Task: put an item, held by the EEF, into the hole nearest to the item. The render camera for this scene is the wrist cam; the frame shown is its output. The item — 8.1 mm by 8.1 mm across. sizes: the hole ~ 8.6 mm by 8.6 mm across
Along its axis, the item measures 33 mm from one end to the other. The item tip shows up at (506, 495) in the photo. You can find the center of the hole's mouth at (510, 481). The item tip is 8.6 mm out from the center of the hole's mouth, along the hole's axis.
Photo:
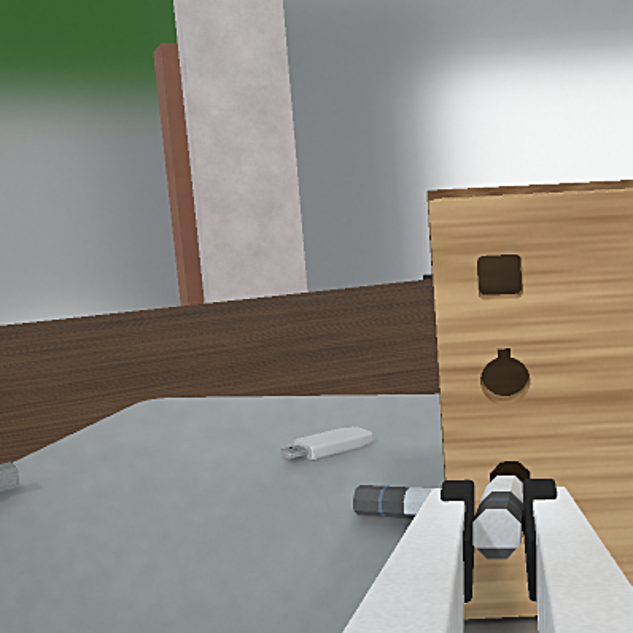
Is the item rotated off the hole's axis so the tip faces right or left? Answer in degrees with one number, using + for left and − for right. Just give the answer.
-3
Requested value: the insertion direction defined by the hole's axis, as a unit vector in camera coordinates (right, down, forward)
[0.00, -0.16, 0.99]
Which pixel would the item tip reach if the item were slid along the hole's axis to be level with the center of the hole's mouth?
(505, 480)
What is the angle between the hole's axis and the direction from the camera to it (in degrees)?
20°
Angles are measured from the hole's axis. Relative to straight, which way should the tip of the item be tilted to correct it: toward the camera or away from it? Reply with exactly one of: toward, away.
toward
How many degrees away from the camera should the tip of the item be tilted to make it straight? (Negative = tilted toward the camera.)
-10°
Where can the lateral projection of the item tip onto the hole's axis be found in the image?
(511, 495)
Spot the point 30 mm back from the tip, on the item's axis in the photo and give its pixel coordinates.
(497, 529)
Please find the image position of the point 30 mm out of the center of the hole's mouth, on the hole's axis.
(513, 538)
